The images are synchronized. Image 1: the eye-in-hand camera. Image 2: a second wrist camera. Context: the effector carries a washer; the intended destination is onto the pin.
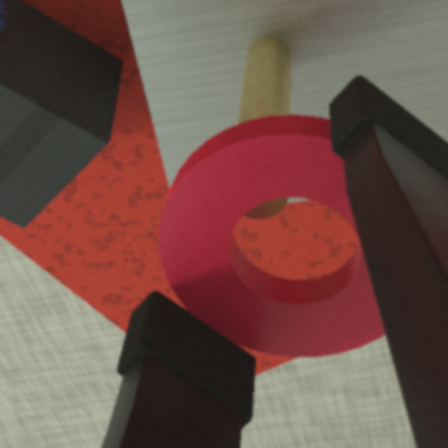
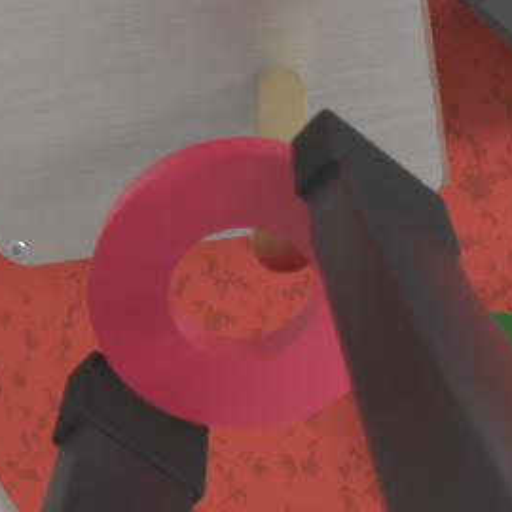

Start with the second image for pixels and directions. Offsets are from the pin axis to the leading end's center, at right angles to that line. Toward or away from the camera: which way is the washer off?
Toward the camera
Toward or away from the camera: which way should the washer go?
Away from the camera
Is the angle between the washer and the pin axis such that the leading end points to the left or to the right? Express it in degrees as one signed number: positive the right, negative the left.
-3
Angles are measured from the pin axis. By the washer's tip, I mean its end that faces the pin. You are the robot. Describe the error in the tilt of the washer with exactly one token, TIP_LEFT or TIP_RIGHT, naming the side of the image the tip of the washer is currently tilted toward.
TIP_LEFT
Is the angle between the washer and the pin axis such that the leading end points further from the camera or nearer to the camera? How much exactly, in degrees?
4 degrees further
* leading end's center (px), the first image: (296, 228)
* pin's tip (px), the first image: (258, 193)
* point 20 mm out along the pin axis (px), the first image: (253, 261)
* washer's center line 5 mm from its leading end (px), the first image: (294, 247)
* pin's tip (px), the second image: (285, 244)
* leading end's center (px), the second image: (241, 274)
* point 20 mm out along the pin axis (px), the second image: (288, 319)
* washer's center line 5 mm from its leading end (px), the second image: (242, 292)
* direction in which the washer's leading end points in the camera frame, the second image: [-0.01, -0.30, 0.95]
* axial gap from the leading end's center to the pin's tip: 9.9 mm
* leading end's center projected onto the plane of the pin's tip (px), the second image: (242, 239)
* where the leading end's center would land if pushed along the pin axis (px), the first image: (296, 197)
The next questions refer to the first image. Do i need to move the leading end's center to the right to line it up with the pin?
no
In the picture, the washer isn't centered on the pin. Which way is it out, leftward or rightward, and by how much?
Rightward, 6.7 mm
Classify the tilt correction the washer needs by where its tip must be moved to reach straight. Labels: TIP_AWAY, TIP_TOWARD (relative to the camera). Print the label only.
TIP_AWAY
